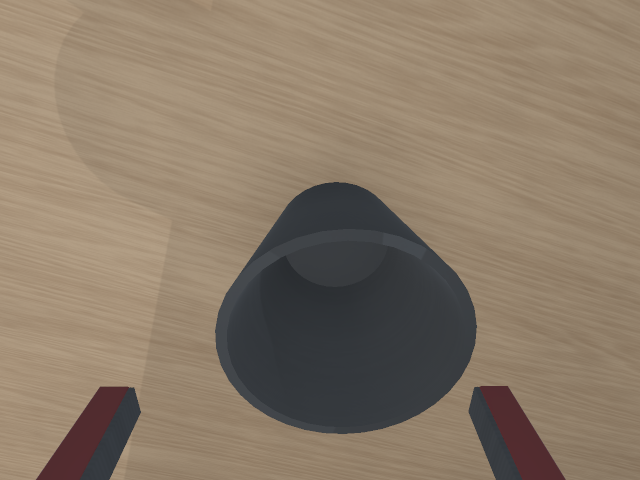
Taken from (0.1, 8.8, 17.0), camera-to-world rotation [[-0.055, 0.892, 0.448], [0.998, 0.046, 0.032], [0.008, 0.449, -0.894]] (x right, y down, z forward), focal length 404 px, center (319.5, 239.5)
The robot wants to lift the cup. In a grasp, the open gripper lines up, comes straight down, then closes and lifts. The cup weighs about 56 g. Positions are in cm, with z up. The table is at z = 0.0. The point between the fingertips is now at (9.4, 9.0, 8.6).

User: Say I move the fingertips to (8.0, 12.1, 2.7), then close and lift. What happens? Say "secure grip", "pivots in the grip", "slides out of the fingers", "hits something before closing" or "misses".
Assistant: hits something before closing
